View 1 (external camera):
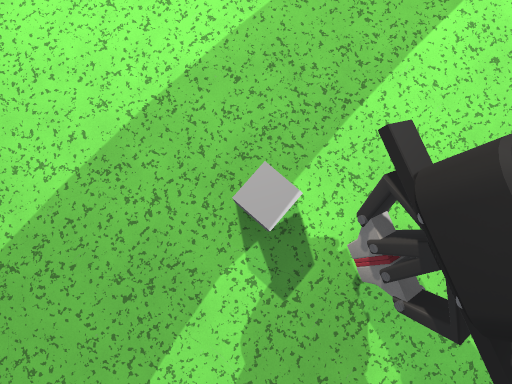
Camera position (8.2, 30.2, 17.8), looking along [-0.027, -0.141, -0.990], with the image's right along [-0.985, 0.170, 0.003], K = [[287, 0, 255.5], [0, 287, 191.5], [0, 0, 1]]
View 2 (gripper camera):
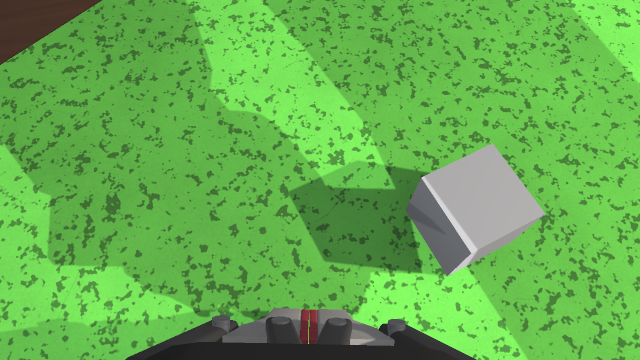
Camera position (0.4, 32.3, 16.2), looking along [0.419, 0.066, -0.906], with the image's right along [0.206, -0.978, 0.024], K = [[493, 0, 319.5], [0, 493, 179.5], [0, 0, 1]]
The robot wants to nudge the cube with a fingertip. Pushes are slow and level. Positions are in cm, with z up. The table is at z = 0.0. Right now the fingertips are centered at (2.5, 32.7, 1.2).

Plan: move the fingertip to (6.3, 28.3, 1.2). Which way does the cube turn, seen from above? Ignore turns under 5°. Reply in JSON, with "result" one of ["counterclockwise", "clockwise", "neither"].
{"result": "counterclockwise"}

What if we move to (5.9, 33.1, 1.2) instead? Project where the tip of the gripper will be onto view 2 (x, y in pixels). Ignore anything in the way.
(319, 222)

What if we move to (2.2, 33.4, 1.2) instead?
(282, 337)
